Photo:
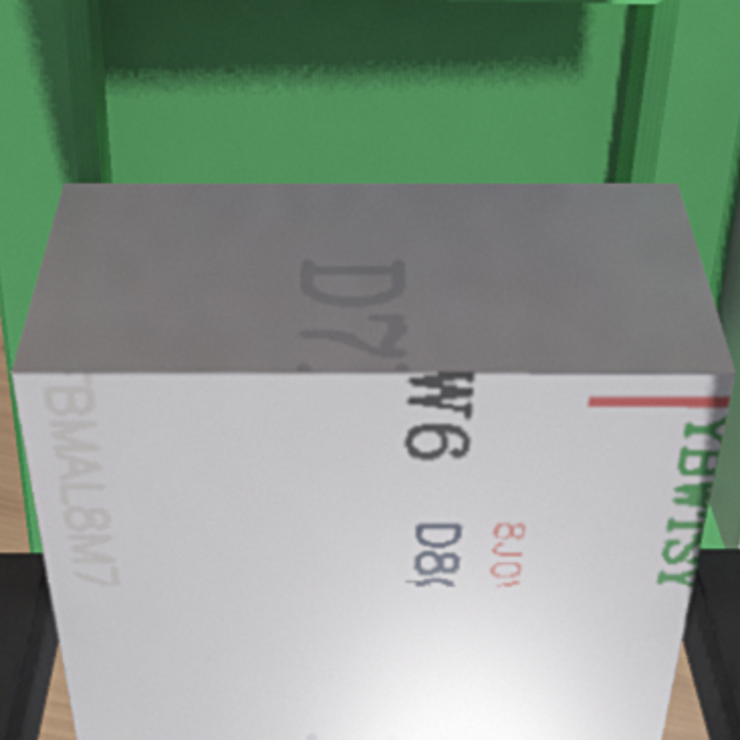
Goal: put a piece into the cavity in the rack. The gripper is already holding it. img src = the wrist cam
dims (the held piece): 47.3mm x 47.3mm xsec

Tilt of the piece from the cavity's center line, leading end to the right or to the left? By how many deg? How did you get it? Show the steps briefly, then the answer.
Leading end at (368, 430)
20 mm back along its center line: (369, 584)
If it were straight, that would be at (373, 563)
The difference has a component of 4.3 px to the left
At about 12.88 px/mm, that's 4.3 / 12.88 = 0.3 mm
Its rear end leans asin(0.3 / 20) = 1° that way, so its leading end points to the right
Final answer: right, 1 degree
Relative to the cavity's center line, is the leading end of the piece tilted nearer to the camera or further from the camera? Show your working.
Leading end at (368, 430)
20 mm back along its center line: (369, 584)
If it were straight, that would be at (373, 563)
The difference has a component of 21.4 px further from the camera
At about 10.4 px/mm, that's 21.4 / 10.4 = 2.1 mm
Its rear end leans asin(2.1 / 20) = 6° that way, so its leading end points nearer to the camera
Final answer: nearer
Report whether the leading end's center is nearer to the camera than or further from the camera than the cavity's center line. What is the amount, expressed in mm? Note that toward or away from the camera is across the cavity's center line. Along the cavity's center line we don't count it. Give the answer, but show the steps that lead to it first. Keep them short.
Leading end at (368, 430), cavity at (364, 270)
Gap along the axis ≈ 20.6 mm
Pushed straight in, it lands at (364, 321)
Its miss has a component of 50.6 px further from the camera
Scale that way ≈ 9.45 px/mm
Offset = 50.6 / 9.45 = 5.4 mm
Final answer: further, 5.4 mm
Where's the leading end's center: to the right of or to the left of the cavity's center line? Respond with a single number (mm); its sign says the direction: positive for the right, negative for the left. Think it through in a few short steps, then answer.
Leading end at (368, 430), cavity at (364, 270)
Gap along the axis ≈ 20.6 mm
Pushed straight in, it lands at (364, 321)
Its miss has a component of 2.0 px to the left
Scale that way ≈ 10.34 px/mm
Offset = 2.0 / 10.34 = 0.2 mm
Final answer: -0.2
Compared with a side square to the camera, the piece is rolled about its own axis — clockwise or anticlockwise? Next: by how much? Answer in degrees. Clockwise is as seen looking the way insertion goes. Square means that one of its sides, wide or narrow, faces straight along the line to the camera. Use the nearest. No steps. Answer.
clockwise, 1 degree
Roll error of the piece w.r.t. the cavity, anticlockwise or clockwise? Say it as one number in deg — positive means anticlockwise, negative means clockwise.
+1
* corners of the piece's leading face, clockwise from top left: (63, 182), (677, 183), (608, 625), (124, 624)
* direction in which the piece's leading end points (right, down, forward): [0.00, -0.68, 0.73]
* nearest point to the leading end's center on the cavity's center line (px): (368, 375)
